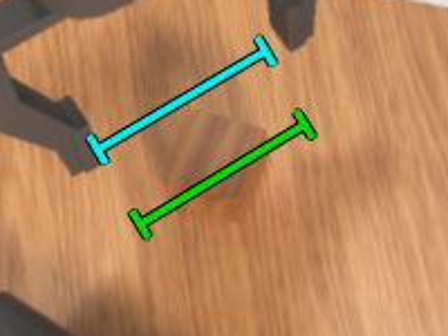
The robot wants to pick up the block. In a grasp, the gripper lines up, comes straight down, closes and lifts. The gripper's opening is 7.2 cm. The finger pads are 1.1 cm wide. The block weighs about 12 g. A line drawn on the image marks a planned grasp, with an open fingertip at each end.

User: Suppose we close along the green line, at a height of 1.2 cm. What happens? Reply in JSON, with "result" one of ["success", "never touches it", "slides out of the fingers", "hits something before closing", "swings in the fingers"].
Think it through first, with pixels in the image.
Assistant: Open fingertips: (140, 224) and (304, 124)
Way in: clear.
The fingers overlap it by 1.1 cm from their tips.
Width at the pads: 4.1 cm
Once gripped, the pads press on it about 10° from head-on.
Weight: about 12 g
Center of mass: (216, 166), 0.4 cm horizontally from the middle of where it's gripped
The pads can hold that.
Answer: {"result": "success"}
